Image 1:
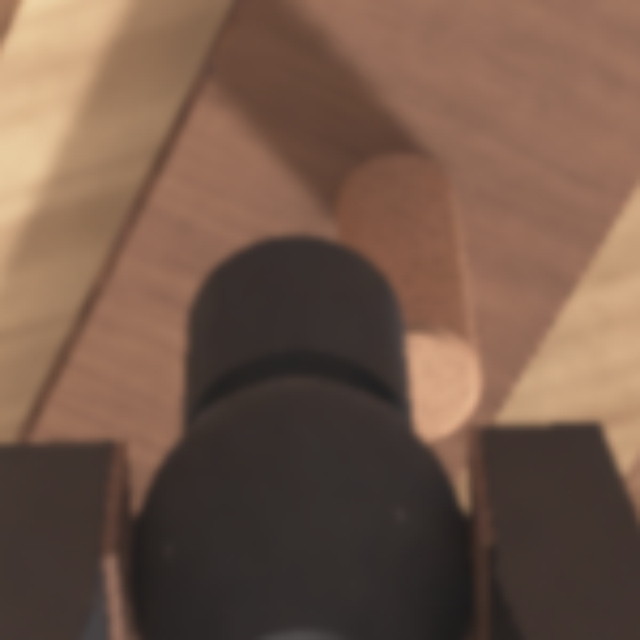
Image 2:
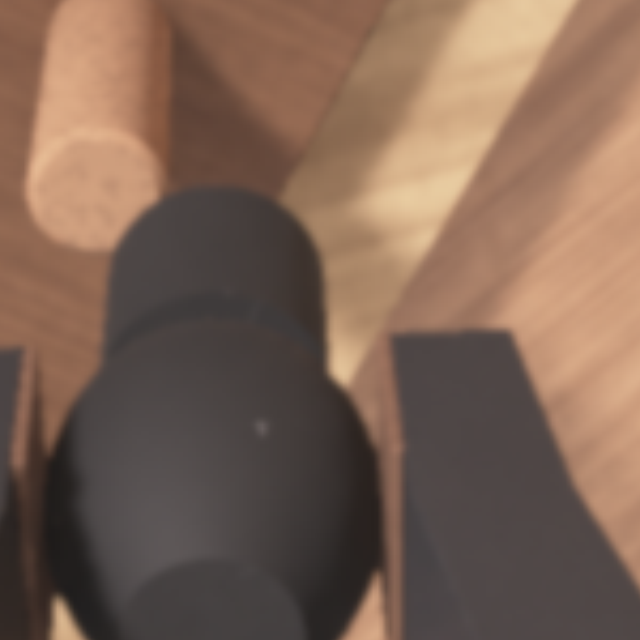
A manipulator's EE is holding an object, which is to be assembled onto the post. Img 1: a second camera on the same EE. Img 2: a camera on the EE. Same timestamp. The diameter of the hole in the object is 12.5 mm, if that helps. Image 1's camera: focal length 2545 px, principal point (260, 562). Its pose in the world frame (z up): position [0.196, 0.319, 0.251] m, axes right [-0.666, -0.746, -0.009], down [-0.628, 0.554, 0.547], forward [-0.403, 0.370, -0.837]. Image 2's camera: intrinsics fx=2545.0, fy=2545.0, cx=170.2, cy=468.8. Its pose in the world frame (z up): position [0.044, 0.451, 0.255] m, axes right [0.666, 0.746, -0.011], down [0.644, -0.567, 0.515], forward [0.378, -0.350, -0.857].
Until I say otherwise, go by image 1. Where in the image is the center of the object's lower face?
(295, 332)
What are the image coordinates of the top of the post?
(412, 387)
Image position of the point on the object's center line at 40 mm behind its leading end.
(302, 596)
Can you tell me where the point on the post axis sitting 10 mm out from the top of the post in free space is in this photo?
(417, 445)
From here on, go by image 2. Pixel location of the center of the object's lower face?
(216, 282)
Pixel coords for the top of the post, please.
(96, 195)
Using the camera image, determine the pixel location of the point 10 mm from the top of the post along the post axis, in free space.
(92, 247)
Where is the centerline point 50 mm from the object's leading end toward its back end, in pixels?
(212, 607)
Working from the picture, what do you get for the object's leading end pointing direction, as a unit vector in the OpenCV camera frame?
[0.02, -0.51, 0.86]
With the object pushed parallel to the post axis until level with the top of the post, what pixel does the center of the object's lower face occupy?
(216, 268)
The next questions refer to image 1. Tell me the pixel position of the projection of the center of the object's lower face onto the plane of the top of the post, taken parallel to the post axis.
(295, 317)
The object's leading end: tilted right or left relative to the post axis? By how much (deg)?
Left, 1 degree
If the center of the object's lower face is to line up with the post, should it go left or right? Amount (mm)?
Right, 9.9 mm
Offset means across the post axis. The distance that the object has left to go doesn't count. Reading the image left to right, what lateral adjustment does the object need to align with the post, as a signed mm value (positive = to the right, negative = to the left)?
+9.9 mm
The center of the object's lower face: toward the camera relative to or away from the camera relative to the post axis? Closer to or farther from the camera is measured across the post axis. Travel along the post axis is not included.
Toward
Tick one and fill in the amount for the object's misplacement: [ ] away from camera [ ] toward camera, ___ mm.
Toward camera, 7.4 mm
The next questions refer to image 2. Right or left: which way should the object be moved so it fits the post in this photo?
left
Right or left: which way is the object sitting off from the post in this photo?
right
